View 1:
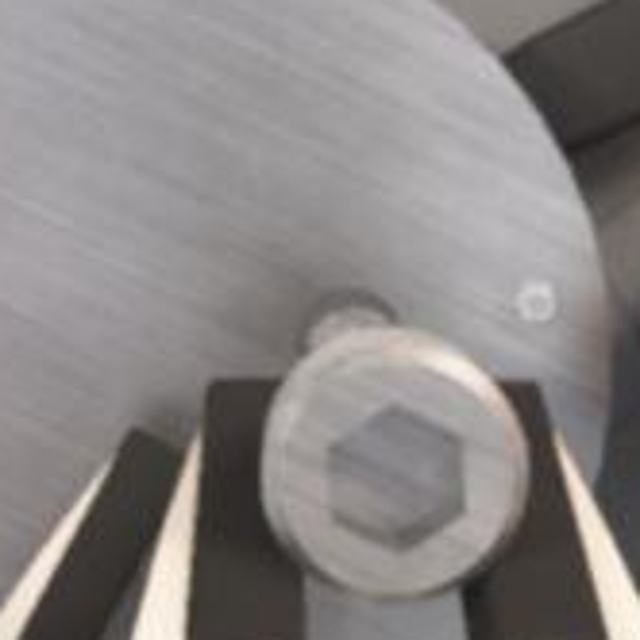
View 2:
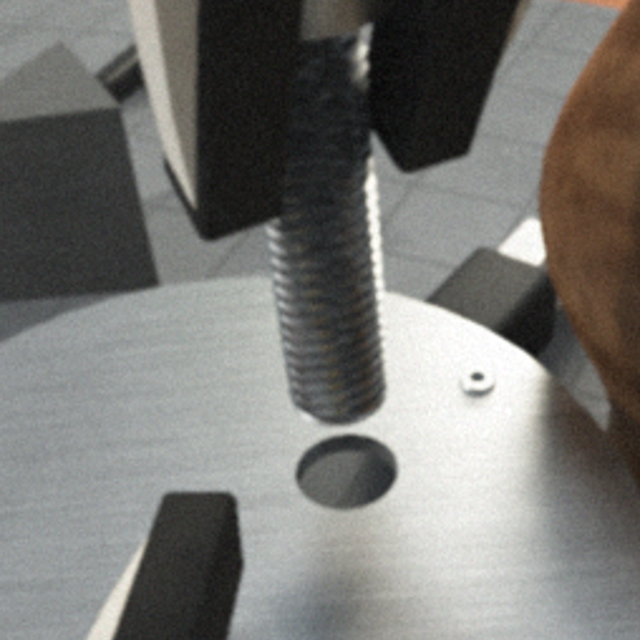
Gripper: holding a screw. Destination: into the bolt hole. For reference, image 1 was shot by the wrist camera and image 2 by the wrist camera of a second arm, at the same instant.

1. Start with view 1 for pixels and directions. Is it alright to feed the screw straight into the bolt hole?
Yes. It's lined up and straight, so push it straight in.

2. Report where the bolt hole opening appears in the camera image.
[349, 341]

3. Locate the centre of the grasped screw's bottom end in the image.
[354, 358]

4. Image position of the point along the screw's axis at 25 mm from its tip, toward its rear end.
[370, 403]

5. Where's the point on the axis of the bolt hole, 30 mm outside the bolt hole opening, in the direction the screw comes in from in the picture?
[365, 388]

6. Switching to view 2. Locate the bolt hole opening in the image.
[346, 470]

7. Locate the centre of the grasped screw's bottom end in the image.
[339, 395]

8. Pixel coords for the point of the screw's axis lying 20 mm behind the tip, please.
[321, 230]

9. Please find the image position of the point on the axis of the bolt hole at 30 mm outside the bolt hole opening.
[321, 240]

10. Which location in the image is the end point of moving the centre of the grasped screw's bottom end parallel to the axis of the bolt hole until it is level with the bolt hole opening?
[347, 471]

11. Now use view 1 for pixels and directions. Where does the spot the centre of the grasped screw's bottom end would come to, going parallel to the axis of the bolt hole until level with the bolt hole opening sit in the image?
[349, 343]
